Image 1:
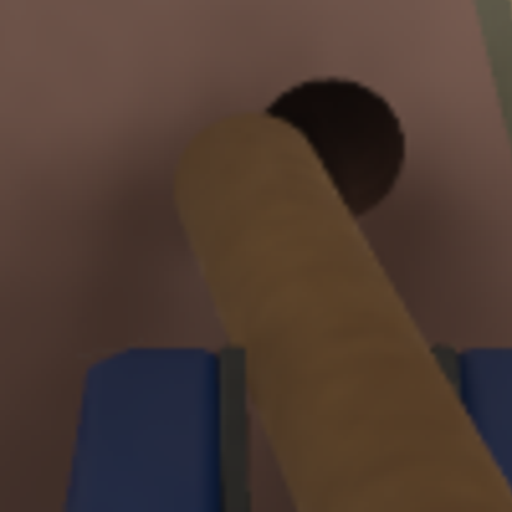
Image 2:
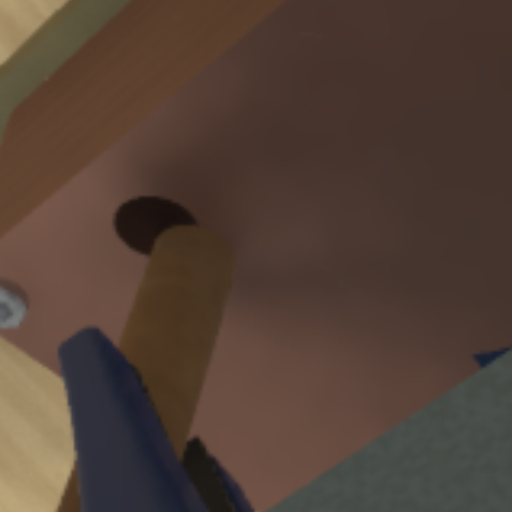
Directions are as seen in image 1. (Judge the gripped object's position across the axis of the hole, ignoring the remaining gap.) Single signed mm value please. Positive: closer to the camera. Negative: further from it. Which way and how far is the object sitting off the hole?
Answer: -0.9
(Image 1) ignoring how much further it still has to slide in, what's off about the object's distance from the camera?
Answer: it's too far
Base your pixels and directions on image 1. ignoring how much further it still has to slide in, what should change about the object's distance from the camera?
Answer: make it closer
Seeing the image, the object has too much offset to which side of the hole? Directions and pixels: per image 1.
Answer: The left
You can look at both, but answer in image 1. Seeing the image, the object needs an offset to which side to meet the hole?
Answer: The right
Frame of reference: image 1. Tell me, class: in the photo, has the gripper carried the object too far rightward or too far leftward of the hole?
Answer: It has carried it too far leftward.
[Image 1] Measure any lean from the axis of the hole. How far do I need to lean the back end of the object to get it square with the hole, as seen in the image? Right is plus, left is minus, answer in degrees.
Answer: -8°
